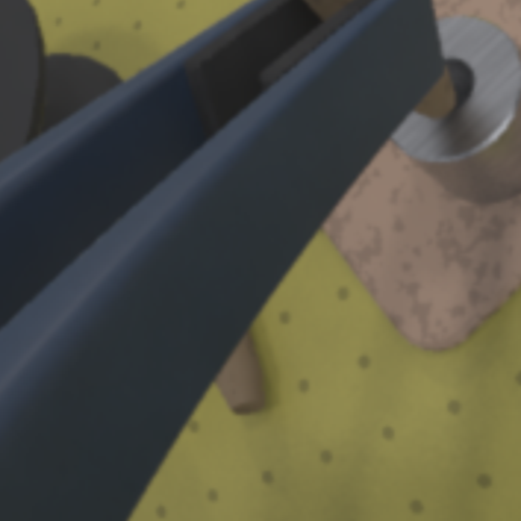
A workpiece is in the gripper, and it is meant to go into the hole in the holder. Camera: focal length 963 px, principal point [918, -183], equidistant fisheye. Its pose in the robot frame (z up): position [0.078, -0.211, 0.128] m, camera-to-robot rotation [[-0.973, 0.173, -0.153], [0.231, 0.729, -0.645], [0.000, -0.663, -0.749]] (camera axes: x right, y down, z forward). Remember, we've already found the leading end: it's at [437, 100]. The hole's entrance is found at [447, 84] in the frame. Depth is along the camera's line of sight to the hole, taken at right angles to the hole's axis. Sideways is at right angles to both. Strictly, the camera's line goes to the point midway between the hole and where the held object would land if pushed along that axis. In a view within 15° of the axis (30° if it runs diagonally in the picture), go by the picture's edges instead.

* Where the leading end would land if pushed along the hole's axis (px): [442, 106]
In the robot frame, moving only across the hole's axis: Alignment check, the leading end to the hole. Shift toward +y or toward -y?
-y
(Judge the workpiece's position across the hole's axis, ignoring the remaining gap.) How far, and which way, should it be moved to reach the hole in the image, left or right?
2.5 mm right
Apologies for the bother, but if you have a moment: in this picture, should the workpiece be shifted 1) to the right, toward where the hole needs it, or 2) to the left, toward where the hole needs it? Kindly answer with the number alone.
1
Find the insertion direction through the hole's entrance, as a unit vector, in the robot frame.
[0.00, 0.00, -1.00]
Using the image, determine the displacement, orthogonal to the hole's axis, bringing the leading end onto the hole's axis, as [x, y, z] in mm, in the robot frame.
[-0.7, -3.1, 0.0]
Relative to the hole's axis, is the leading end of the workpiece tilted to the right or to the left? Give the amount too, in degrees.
0 degrees
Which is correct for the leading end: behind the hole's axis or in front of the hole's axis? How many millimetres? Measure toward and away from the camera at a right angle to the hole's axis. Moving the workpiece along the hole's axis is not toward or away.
2.0 mm in front
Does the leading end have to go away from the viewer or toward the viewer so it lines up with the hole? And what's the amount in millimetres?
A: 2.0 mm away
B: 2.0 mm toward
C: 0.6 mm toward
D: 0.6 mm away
A
